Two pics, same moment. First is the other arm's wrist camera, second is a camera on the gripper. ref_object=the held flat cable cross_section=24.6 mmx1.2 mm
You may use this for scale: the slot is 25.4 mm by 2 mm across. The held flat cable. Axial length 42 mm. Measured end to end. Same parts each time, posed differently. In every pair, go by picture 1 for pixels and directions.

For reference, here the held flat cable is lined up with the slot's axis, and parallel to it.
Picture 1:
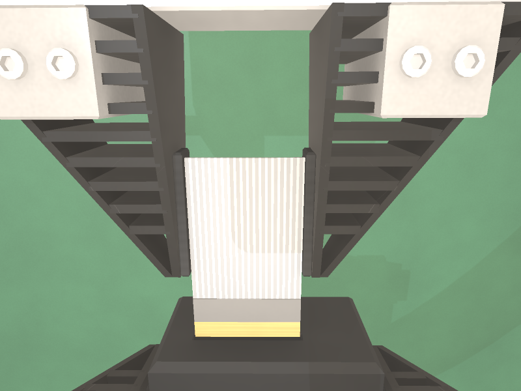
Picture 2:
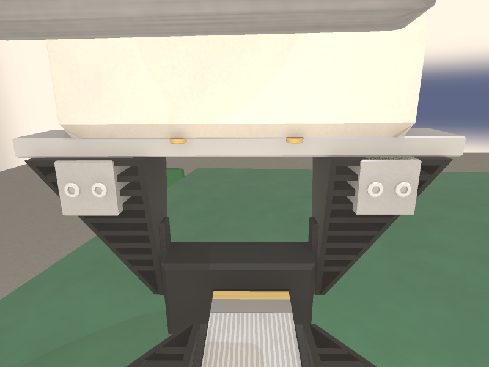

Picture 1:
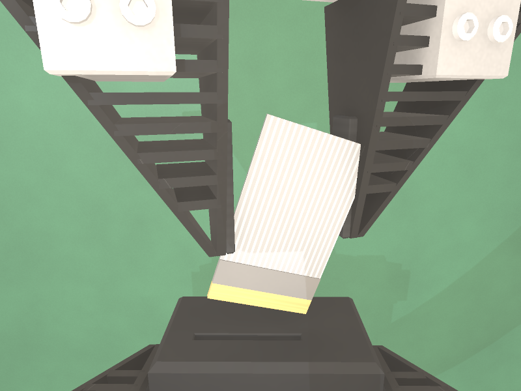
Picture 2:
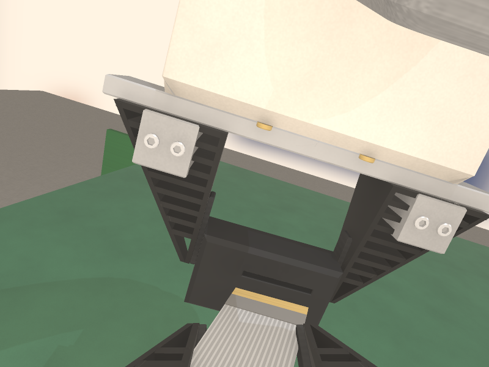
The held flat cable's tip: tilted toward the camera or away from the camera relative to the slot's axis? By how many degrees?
Away, 2 degrees

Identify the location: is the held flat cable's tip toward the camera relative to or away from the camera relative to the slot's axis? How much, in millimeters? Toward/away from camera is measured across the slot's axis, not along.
Away, 1.3 mm

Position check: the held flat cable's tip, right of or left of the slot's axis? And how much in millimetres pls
Right, 2.6 mm

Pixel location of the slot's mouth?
(247, 336)

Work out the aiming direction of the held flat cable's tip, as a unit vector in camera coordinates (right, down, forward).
[-0.31, 0.91, 0.27]

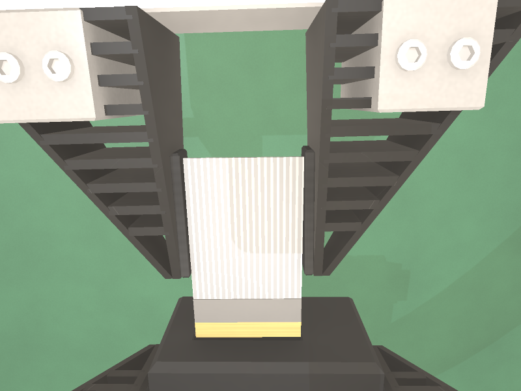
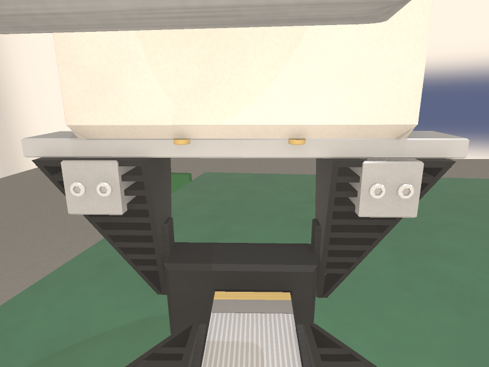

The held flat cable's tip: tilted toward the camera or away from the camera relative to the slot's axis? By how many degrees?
0 degrees

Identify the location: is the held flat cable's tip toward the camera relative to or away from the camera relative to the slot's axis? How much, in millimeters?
Toward, 0.2 mm

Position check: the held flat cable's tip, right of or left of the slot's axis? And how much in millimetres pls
Right, 0.2 mm

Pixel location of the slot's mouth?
(247, 336)

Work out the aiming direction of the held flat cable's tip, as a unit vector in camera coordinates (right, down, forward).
[0.01, 0.96, 0.27]

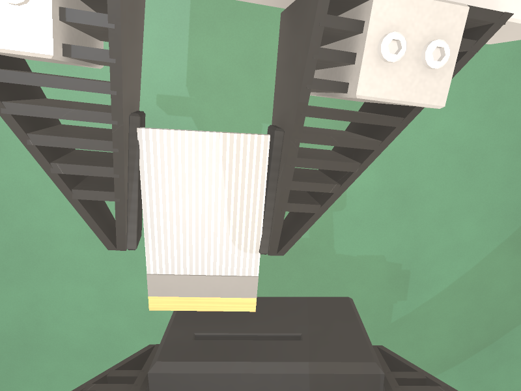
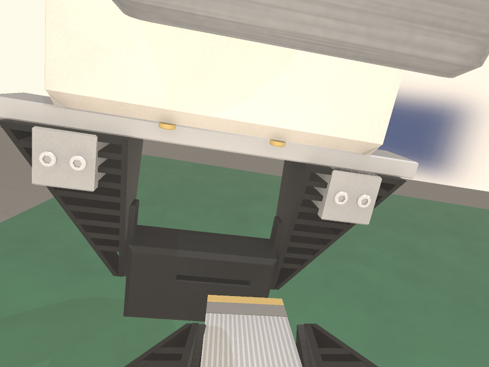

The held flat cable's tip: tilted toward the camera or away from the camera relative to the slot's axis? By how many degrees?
Away, 8 degrees

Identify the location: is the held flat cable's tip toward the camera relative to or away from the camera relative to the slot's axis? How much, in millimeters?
Away, 2.2 mm

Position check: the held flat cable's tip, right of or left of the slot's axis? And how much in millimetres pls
Left, 10.2 mm

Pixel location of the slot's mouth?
(247, 336)

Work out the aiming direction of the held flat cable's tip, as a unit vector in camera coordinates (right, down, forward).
[-0.07, 0.91, 0.40]
